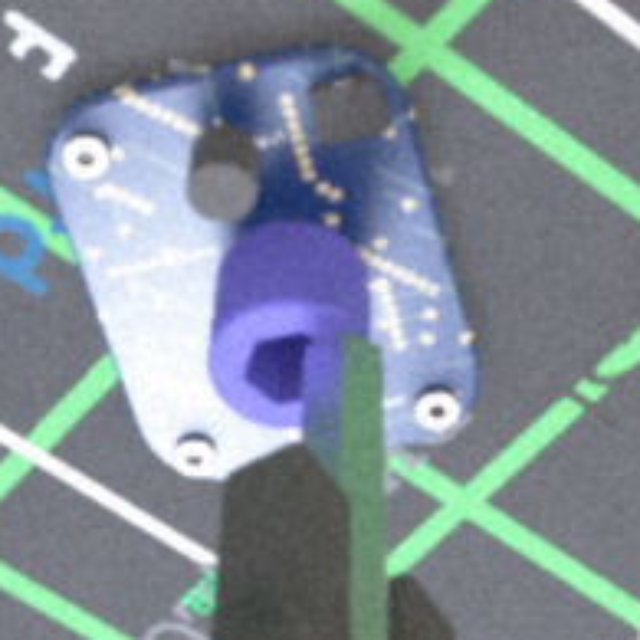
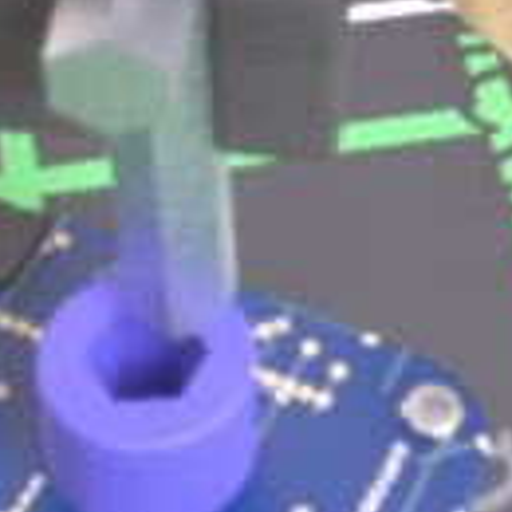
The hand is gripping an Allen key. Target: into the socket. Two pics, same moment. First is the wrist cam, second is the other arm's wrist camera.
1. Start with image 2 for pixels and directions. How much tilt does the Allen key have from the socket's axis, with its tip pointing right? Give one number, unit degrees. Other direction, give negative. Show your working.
Tip at (182, 298)
30 mm back along its center line: (156, 18)
If it were straight, that would be at (169, 17)
The difference has a component of 13.8 px left
At about 15.59 px/mm, that's 13.8 / 15.59 = 0.9 mm
Its rear end leans asin(0.9 / 30) = 2° that way, so its tip points right
Final answer: 2
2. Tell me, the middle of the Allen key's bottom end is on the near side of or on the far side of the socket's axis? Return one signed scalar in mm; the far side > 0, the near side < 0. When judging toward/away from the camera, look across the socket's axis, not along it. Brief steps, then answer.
Image 2: tip at (182, 298), socket at (145, 354)
Image 1: tip at (344, 361), socket at (289, 368)
Let g be the gap along the axis, d the offset away from image 2's camera, and s the offset to the right in image 2
s ≈ 2.9 mm
In image 2 it looks 3.8 mm out along the axis: 0.58 g + 0.81 d - 0.01 s = 3.8
In image 1 it looks -0.8 mm out along the axis: 0.7 g - 0.52 d + 0.49 s = -0.8
Solving: g = 0.2 mm, d = 4.6 mm
Final answer: 4.6
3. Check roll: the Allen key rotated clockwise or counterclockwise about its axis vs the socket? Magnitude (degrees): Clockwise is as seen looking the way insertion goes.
Counterclockwise, 18°
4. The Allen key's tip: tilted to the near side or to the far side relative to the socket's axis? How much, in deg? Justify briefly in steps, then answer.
If it were straight, the Allen key would be seen about 37° from end-on
It's seen about 37° from end-on
Its rear end leans 37 - 37 = 0°
Final answer: 0°
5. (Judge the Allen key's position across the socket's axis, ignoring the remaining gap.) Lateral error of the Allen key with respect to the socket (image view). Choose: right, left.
Right
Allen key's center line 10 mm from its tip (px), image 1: (343, 446)
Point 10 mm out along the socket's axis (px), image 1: (285, 456)
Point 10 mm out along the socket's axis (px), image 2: (140, 269)
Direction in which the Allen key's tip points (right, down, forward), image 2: [-0.02, 0.69, 0.72]
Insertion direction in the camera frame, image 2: [-0.05, 0.69, 0.72]
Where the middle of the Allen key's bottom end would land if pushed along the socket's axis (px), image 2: (182, 300)
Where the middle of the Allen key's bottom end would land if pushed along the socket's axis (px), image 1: (344, 359)
